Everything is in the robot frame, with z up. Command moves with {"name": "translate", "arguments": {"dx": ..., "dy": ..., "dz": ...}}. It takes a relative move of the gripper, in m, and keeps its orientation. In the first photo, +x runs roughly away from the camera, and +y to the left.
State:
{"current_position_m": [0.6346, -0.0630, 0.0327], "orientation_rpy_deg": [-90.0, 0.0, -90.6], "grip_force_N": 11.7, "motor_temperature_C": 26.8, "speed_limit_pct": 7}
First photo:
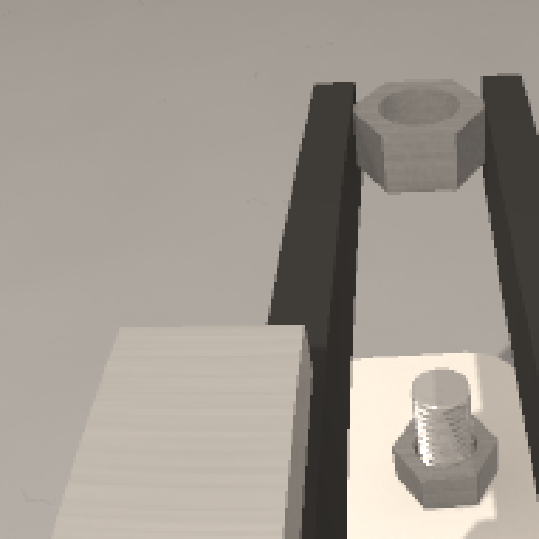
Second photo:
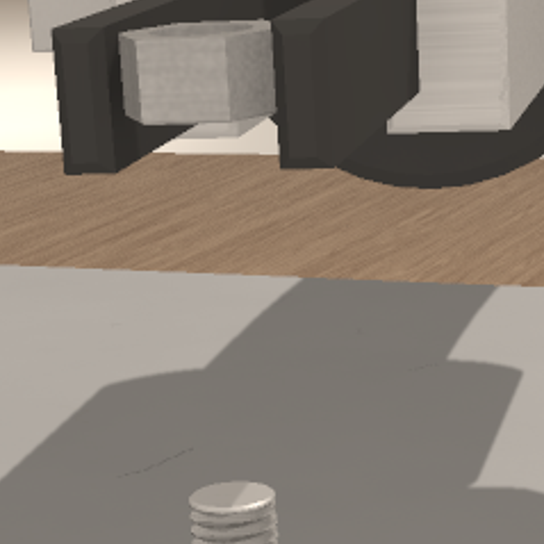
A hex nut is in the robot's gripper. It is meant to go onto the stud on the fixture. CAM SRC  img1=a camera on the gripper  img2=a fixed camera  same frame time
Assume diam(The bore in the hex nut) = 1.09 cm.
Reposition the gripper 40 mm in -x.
{"name": "translate", "arguments": {"dx": -0.0400, "dy": 0.0000, "dz": 0.0000}}
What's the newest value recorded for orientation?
[-90.0, 0.0, -90.6]
